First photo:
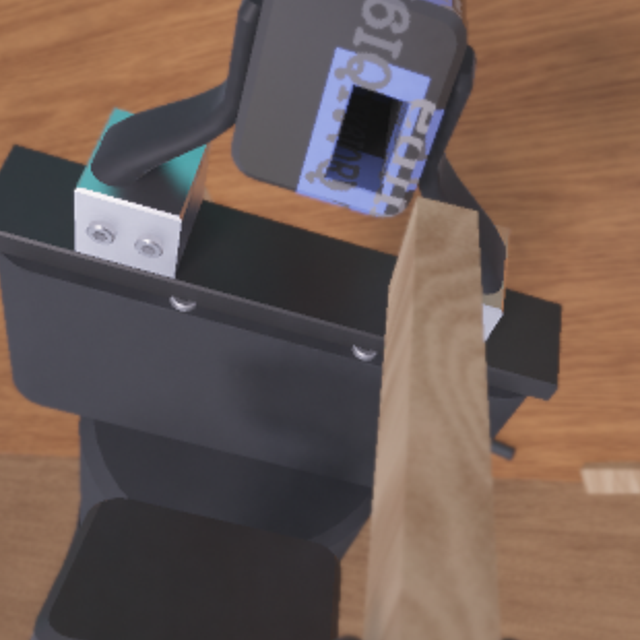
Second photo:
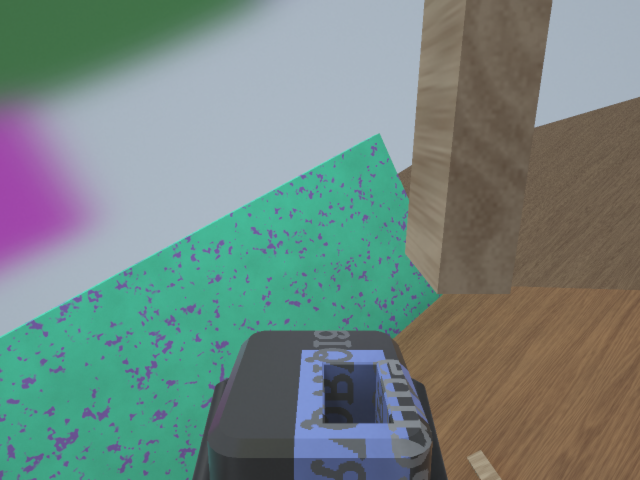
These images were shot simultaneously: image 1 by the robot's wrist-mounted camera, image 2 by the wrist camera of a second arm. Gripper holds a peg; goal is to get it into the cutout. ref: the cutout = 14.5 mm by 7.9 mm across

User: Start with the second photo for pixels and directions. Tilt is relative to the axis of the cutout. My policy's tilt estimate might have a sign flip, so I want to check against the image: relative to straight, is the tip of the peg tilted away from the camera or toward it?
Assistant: The tip is tilted away from the camera.
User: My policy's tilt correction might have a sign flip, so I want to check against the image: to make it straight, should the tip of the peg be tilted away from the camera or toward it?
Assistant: The tip should be tilted toward the camera.
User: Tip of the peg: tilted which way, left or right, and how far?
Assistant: 2° to the left
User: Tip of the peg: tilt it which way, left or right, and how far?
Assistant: 2° to the right
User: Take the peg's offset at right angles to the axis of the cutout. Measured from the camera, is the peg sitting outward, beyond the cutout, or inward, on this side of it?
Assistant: Inward
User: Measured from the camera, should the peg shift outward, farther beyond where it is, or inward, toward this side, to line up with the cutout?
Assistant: Outward
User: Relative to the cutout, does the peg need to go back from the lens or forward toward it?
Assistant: Back from the lens, 1.3 mm.
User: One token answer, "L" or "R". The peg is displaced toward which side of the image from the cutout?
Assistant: R
